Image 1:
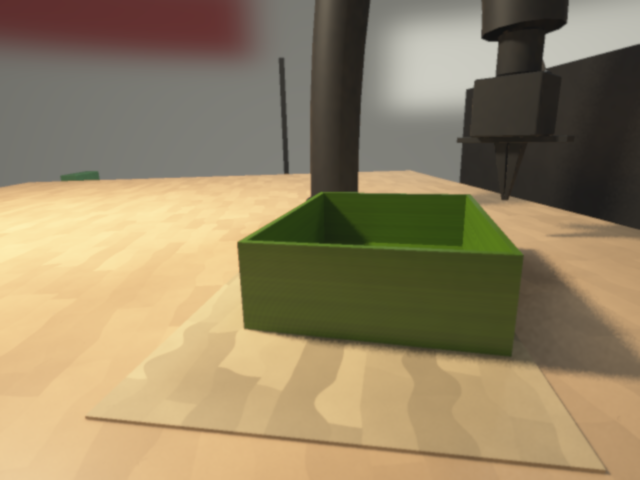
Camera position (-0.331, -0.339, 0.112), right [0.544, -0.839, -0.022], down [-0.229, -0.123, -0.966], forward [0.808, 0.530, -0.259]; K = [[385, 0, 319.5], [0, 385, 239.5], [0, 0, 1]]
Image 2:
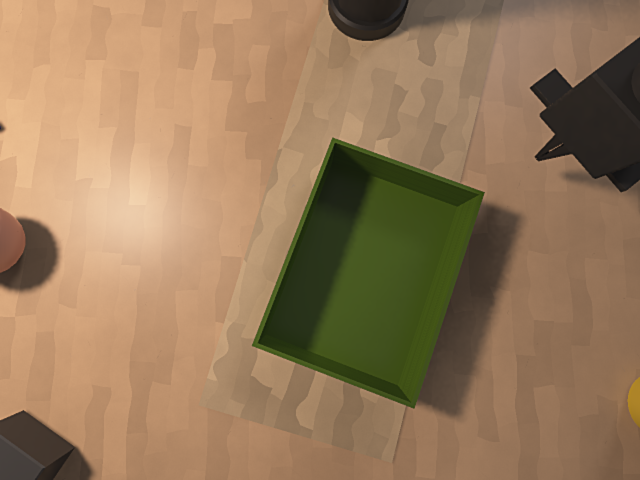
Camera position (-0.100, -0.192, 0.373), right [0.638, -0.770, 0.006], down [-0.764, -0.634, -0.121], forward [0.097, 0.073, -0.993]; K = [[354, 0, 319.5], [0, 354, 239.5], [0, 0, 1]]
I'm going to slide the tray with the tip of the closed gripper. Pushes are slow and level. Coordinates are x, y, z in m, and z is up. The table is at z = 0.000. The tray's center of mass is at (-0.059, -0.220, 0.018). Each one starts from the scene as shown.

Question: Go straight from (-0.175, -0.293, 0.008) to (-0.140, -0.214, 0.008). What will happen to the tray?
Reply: It slides, and turns clockwise by about 20° (seen from above).

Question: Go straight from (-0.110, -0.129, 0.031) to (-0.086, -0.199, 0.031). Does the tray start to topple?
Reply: No

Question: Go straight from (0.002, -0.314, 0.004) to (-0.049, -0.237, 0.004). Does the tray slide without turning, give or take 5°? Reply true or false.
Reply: true

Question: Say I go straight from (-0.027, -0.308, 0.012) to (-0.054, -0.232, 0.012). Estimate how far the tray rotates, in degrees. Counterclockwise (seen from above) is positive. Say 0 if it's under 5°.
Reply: 0

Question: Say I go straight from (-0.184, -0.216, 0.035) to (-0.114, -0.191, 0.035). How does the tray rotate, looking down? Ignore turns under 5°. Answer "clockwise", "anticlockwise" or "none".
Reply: clockwise

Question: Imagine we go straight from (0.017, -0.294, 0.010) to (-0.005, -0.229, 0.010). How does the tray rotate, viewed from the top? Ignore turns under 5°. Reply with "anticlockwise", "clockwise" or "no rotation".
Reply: anticlockwise

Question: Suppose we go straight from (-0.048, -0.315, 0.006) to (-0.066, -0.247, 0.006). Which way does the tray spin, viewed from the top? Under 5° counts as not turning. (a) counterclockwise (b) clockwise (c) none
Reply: b
